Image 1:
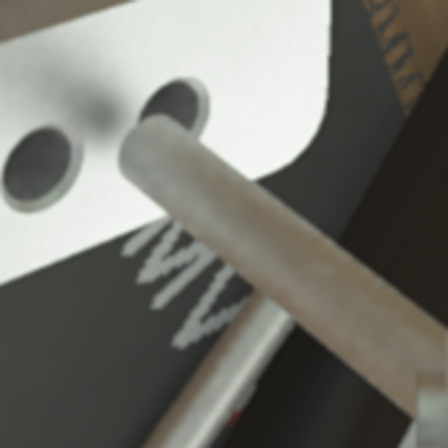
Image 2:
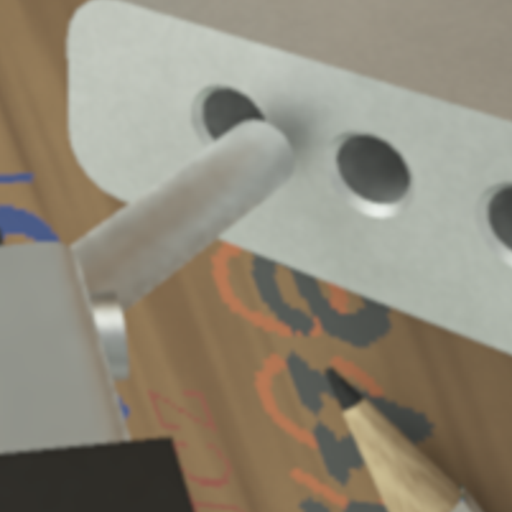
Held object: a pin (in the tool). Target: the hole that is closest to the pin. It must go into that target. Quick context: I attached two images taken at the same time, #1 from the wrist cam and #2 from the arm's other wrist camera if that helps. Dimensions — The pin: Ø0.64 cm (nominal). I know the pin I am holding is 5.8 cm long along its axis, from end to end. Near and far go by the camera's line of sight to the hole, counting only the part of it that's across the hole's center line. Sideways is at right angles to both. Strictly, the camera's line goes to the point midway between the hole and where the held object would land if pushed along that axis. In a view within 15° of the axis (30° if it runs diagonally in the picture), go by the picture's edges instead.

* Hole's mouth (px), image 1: (173, 119)
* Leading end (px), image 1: (143, 144)
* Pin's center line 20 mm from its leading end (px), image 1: (292, 263)
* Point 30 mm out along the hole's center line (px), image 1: (405, 273)
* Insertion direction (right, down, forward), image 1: [-0.68, -0.30, 0.67]
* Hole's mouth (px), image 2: (230, 125)
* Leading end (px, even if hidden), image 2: (265, 151)
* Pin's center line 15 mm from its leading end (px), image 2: (178, 217)
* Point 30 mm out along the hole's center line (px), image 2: (44, 284)
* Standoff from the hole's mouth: 1.9 mm
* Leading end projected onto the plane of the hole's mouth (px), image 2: (276, 141)
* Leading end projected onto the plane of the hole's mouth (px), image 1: (130, 135)
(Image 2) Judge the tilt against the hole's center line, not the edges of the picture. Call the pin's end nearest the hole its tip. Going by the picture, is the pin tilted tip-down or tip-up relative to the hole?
tip-down
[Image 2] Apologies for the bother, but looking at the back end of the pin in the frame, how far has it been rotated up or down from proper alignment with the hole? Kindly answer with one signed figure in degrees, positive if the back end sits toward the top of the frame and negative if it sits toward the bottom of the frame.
+2.8°
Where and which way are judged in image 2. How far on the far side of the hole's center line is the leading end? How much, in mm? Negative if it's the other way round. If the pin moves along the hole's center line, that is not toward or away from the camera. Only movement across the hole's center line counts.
-2.8
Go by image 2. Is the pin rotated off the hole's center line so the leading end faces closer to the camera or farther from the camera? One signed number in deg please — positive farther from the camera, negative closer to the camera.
+3.2
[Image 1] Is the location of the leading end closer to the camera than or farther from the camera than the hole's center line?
Closer
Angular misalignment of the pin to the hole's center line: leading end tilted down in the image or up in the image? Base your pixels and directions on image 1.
Up
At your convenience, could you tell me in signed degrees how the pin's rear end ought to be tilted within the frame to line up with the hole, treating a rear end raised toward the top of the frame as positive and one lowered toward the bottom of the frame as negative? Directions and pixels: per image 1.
+2.8°
